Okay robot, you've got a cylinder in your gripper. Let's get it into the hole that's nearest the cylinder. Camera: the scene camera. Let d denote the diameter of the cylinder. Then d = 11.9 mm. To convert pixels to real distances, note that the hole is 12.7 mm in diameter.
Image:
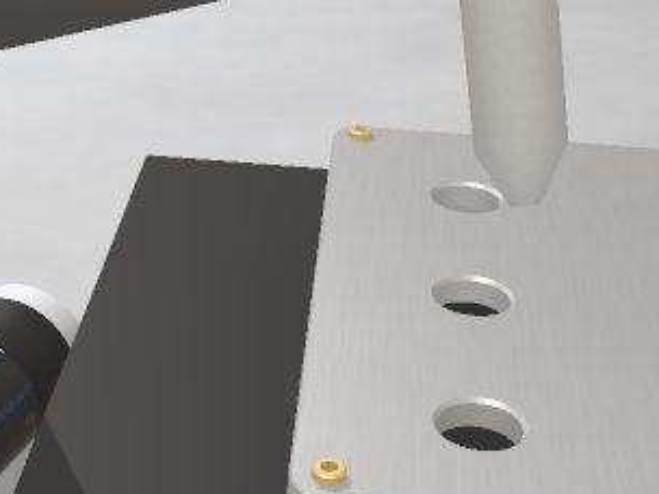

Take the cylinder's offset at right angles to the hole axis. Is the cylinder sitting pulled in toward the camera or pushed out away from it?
Pulled in toward the camera, 1.4 mm.
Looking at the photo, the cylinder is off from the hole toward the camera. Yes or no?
Yes
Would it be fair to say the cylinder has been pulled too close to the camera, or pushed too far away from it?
pulled
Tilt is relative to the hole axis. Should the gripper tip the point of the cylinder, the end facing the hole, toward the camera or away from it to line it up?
Away from it
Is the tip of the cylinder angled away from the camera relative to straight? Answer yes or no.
no
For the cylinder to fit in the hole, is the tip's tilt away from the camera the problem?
No
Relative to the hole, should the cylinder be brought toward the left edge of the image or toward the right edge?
It should be brought toward the left edge.
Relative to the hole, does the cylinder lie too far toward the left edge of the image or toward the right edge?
It lies too far toward the right edge.
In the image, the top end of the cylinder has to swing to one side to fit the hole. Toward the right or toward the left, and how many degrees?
Toward the right, 14.2°
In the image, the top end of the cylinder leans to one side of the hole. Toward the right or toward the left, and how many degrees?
Toward the left, 14.2°
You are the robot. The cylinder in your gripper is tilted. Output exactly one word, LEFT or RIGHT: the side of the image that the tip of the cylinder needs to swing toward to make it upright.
LEFT
